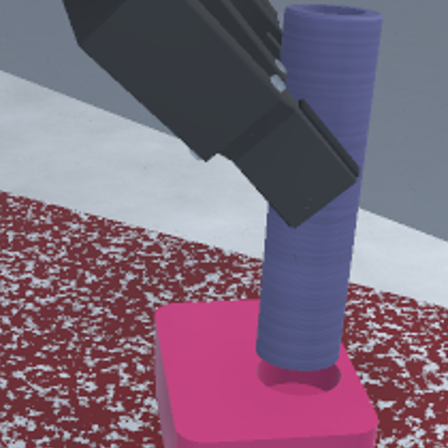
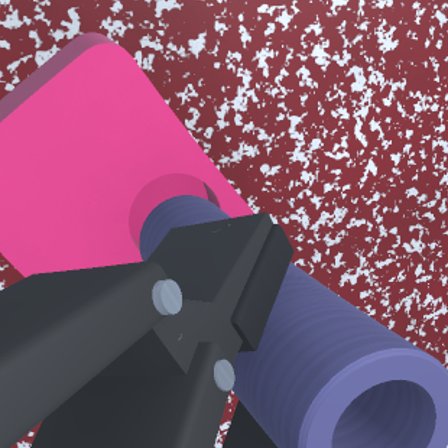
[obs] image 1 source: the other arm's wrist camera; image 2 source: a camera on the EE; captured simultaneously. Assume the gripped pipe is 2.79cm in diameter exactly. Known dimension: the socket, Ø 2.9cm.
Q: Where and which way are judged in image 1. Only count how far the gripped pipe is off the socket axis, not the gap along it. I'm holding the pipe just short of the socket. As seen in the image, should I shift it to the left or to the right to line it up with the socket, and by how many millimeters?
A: To the right, 1.0 mm
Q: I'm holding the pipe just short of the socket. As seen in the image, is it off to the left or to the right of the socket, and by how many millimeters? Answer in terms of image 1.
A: To the left, 1.0 mm
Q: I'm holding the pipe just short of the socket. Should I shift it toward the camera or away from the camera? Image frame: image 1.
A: I should shift it away from the camera.
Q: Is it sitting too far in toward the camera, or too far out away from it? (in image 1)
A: Too far in toward the camera
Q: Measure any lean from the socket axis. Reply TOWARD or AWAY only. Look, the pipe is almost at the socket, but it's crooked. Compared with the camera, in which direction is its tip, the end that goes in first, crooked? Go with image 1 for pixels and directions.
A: TOWARD
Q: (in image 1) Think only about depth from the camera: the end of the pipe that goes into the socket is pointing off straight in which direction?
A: Toward the camera
